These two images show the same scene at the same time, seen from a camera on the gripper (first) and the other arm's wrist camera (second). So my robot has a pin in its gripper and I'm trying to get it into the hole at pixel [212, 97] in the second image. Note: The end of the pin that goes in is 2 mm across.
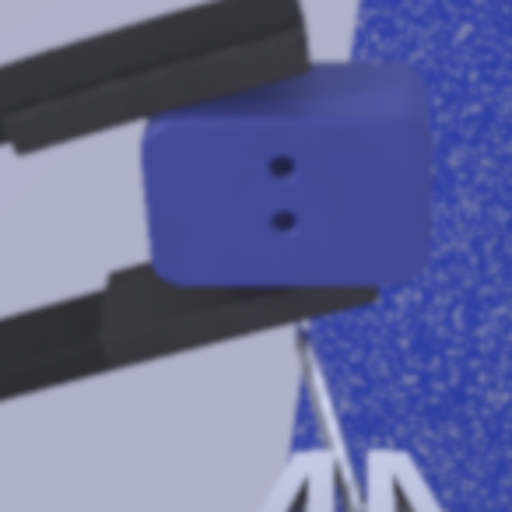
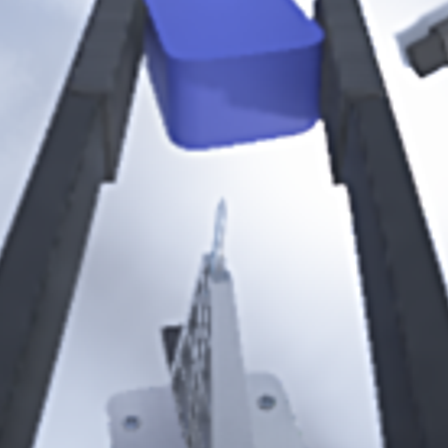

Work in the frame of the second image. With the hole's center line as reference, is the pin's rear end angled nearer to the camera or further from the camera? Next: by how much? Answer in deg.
further, 12°

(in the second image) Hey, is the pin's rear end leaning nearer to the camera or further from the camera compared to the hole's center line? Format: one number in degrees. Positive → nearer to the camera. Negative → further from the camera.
-12

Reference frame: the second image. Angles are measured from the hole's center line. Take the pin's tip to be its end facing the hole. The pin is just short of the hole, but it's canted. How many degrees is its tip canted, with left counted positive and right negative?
-3°

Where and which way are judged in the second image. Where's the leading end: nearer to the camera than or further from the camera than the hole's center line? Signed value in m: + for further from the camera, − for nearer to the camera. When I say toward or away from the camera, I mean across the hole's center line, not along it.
+0.0029

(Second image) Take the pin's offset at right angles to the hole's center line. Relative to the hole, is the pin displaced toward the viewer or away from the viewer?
Away from the viewer
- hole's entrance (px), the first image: [284, 224]
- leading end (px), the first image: [298, 323]
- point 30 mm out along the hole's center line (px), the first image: [273, 380]
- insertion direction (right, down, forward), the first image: [0.00, -0.70, 0.72]
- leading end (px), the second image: [223, 197]
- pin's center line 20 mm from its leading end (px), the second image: [216, 259]
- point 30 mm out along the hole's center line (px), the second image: [211, 232]
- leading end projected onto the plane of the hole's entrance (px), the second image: [223, 88]
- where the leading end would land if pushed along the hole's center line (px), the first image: [304, 205]
